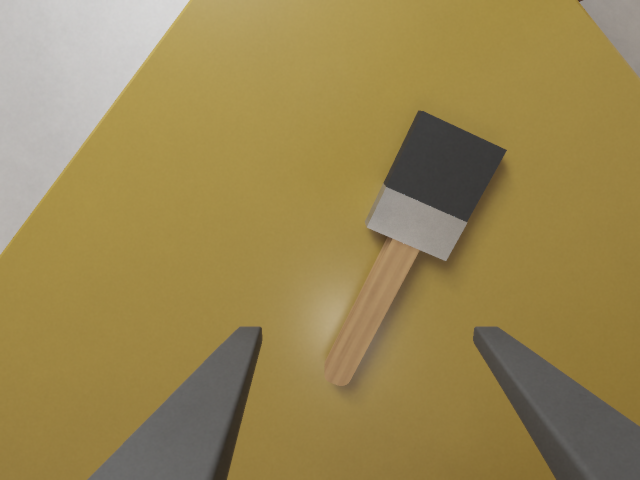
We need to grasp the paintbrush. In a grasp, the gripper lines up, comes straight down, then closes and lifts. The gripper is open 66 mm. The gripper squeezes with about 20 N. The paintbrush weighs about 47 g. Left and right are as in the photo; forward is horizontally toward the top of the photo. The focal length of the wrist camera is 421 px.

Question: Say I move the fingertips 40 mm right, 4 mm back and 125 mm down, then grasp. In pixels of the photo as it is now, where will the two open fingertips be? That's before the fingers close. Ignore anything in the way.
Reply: (358, 233) and (469, 232)

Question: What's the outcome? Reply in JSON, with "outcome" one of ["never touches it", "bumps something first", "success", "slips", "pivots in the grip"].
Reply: {"outcome": "success"}

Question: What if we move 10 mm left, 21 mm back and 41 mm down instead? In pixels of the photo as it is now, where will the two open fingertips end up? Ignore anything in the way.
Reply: (254, 328) and (411, 329)

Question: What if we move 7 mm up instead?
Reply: (258, 346) and (481, 346)

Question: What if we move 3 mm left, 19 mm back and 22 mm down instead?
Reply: (264, 347) and (439, 347)

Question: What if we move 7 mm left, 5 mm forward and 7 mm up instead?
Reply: (233, 332) and (459, 333)
